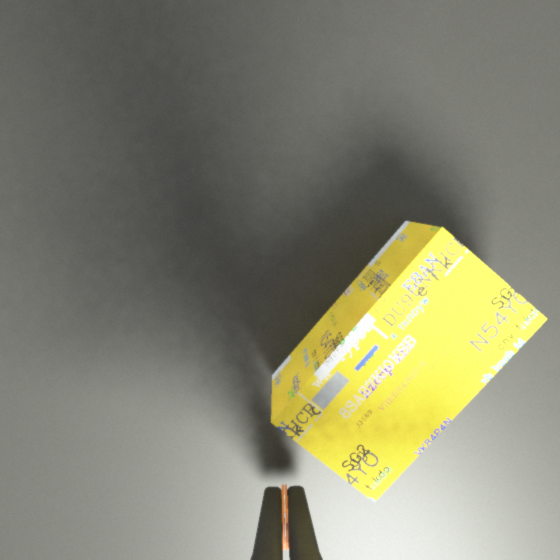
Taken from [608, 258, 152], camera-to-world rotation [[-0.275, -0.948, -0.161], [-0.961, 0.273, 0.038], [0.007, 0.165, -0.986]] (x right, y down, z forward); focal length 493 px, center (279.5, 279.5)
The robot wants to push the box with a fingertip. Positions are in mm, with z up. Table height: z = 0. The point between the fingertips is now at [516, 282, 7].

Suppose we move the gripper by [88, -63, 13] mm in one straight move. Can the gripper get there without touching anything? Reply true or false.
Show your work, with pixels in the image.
Path of the gripper's tip: [284, 496] to [423, 169]
Height above the table: 7 mm to 20 mm
After 19 mm, a finger hits the box at [338, 473].
Answer: false

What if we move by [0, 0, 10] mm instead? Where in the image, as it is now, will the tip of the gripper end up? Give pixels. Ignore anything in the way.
[285, 517]
